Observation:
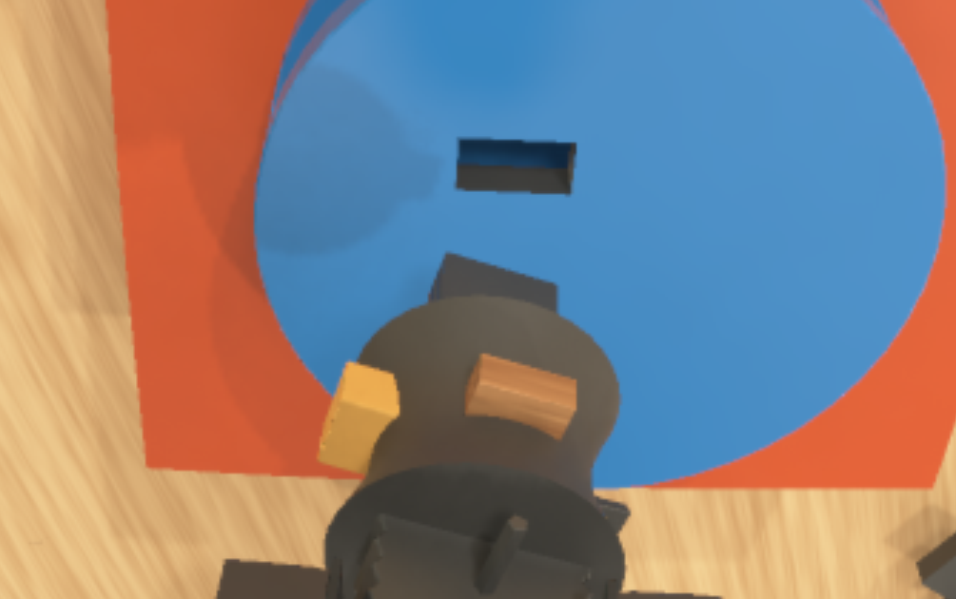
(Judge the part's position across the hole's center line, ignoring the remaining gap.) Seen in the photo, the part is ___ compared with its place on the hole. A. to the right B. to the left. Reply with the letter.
B

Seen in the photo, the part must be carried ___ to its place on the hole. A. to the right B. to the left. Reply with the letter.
A

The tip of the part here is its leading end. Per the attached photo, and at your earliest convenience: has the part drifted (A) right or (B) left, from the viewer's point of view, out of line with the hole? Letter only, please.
B

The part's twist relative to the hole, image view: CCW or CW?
CW

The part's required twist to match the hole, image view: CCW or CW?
CCW

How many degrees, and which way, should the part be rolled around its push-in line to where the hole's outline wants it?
15° counterclockwise.

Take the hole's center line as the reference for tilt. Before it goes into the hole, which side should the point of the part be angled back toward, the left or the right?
It should be angled back toward the left.

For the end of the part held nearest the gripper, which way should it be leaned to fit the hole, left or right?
right

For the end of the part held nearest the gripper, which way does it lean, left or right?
left

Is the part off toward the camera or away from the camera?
away from the camera

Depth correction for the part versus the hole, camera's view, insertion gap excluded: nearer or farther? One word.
nearer
